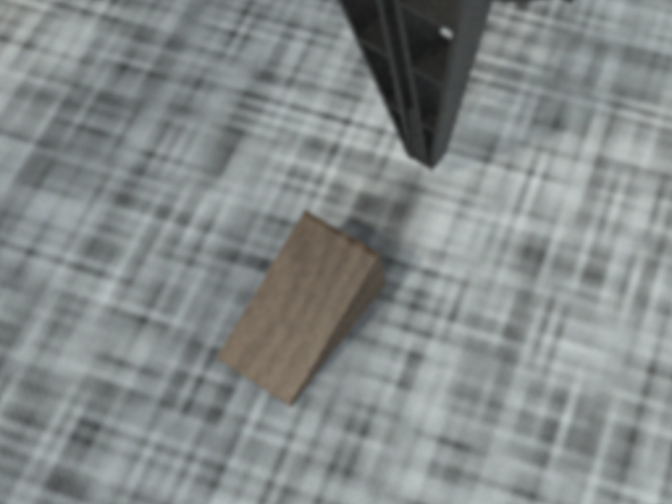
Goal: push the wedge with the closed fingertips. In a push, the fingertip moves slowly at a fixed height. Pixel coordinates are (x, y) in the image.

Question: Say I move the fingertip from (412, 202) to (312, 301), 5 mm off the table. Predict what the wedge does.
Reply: It slides along with almost no turn.
